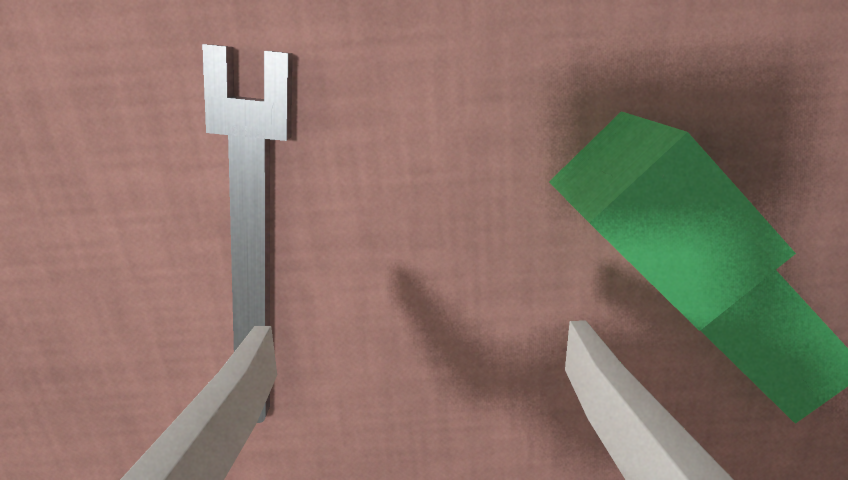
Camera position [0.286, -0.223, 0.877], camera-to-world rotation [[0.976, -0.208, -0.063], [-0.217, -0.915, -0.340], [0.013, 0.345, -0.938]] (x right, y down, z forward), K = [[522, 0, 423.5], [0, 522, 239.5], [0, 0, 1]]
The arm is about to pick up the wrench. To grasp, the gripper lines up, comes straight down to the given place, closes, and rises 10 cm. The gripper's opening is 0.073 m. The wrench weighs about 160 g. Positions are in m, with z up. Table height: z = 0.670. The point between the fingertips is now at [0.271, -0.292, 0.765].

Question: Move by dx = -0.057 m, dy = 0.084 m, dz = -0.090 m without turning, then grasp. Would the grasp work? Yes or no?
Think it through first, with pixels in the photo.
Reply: Open fingertips: [114, 50] and [316, 48]
Their height above the table: 0.005 m
Way in: clear.
The fingers overlap it by 0.003 m from their tips.
Width at the pads: 0.029 m
Once gripped, the pads press on it head-on.
Weight: about 160 g
Center of mass: [250, 239], 0.072 m horizontally from the middle of where it's gripped
The pads can hold that.
Answer: Yes

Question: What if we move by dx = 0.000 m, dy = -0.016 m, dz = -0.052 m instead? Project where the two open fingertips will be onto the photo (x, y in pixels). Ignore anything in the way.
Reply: [326, 309] and [533, 306]

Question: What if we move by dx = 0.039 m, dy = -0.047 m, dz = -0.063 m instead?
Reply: [450, 344] and [638, 341]

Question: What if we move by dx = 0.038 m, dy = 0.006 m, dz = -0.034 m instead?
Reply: [416, 247] and [657, 243]

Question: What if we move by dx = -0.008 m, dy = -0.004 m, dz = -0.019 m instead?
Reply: [269, 332] and [524, 328]

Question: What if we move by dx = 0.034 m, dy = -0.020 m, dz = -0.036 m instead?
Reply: [423, 322] and [648, 318]

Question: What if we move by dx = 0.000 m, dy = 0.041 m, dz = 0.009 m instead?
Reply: [200, 206] and [554, 201]

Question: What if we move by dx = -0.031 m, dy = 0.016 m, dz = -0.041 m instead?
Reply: [196, 255] and [428, 252]

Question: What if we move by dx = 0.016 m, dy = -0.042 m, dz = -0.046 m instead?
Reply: [387, 371] and [591, 368]
